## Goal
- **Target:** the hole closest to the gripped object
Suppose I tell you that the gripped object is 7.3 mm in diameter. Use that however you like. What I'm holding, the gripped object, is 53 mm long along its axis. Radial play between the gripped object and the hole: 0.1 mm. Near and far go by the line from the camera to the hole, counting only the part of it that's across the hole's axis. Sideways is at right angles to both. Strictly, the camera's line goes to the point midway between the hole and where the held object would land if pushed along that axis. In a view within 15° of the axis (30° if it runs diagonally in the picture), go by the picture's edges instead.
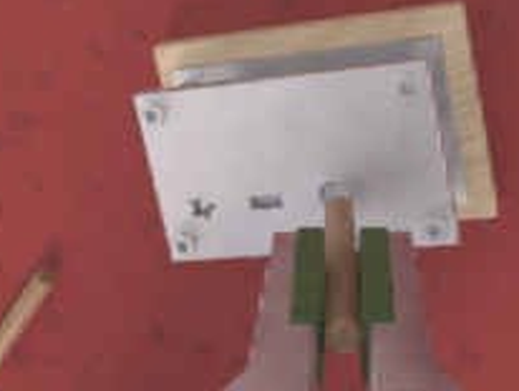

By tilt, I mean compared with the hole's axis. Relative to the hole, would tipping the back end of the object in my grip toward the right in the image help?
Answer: No
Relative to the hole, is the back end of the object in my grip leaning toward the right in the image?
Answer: Yes
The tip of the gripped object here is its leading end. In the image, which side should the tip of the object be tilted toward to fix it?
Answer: Right
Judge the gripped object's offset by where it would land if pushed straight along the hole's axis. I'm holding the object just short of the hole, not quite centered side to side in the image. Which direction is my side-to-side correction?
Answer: Leftward.
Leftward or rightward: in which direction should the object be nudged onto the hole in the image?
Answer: Leftward
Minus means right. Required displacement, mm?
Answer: 2.9 mm
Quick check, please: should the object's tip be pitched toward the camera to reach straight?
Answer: Yes
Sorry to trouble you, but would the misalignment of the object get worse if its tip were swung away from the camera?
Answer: Yes
